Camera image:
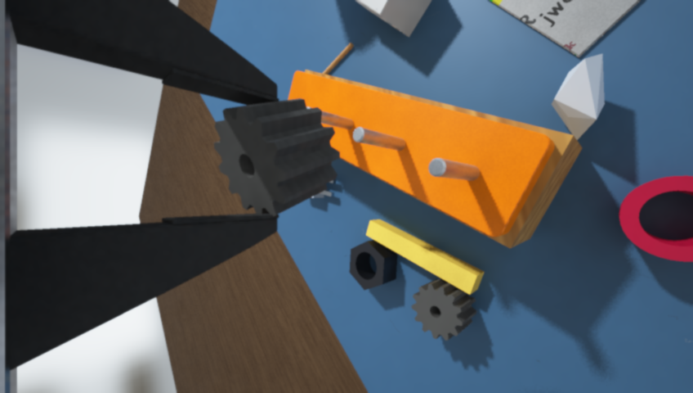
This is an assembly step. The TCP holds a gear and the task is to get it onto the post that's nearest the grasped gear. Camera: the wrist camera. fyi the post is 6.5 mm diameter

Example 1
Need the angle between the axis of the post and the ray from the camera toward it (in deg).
43°
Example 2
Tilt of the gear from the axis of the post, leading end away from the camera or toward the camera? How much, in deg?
Away, 9°
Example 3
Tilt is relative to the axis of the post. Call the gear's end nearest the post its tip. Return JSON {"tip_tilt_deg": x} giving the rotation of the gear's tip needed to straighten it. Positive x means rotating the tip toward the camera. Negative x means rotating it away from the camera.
{"tip_tilt_deg": 9}
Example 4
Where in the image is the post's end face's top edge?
[358, 128]
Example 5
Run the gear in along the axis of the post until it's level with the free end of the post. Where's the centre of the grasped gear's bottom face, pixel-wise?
[368, 158]
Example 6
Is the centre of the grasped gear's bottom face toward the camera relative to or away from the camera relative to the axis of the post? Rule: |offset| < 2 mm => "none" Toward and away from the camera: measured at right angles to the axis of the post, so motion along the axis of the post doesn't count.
Toward
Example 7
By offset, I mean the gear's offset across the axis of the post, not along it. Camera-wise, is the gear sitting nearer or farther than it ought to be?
nearer
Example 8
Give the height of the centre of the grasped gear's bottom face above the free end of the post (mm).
34.0 mm
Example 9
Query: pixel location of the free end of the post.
[357, 134]
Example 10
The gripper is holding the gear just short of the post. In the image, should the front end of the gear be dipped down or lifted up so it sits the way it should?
down
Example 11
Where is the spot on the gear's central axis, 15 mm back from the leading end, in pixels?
[266, 159]
